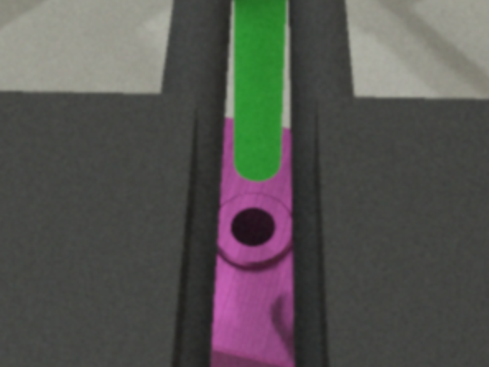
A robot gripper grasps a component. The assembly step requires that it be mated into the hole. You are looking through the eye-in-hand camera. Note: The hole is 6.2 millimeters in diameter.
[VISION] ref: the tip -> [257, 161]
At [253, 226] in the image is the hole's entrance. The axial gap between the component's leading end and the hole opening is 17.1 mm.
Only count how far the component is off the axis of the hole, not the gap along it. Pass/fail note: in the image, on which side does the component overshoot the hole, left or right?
Right
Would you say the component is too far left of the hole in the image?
No
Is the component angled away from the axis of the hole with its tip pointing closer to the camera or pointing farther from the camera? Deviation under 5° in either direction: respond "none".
none
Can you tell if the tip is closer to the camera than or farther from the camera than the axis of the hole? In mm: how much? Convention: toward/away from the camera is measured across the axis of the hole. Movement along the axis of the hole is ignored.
1.9 mm closer
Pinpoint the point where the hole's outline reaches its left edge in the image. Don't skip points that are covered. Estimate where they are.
[230, 227]
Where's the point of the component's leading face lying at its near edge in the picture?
[257, 181]
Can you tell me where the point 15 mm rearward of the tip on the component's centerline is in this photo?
[258, 85]
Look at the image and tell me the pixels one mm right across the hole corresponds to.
7.3
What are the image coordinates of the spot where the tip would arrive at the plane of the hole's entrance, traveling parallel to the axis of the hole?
[258, 239]
